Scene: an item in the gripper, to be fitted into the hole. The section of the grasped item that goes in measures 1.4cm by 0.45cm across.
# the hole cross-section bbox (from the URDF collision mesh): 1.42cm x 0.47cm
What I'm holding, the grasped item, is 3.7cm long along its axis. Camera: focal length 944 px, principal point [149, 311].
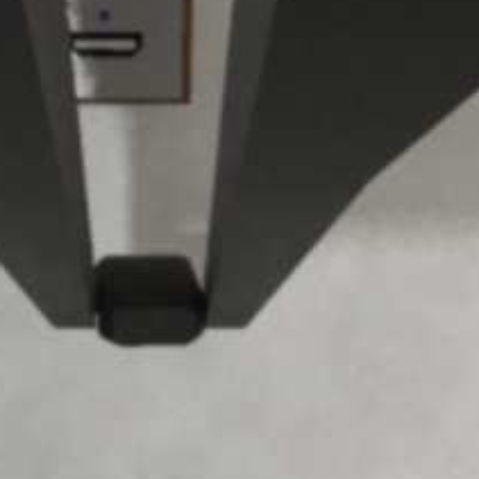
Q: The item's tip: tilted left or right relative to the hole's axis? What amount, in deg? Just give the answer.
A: left, 3°

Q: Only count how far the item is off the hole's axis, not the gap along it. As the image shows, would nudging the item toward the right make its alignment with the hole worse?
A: Yes

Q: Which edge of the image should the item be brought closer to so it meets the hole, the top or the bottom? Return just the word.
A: top

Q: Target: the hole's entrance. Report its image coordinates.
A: [105, 44]

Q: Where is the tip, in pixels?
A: [141, 264]

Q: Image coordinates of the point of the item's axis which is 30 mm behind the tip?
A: [150, 313]

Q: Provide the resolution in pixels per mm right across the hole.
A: 5.4

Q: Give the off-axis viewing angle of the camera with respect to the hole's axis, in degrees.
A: 3°

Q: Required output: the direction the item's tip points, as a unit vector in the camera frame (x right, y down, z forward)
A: [-0.06, -0.31, 0.95]

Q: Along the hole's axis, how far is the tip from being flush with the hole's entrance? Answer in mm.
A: Hard to tell when looking along the axis: roughly 0 to 11 mm. A look from the side would settle it.

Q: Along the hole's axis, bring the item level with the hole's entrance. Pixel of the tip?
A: [140, 255]

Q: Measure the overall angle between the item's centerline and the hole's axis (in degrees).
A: 3°
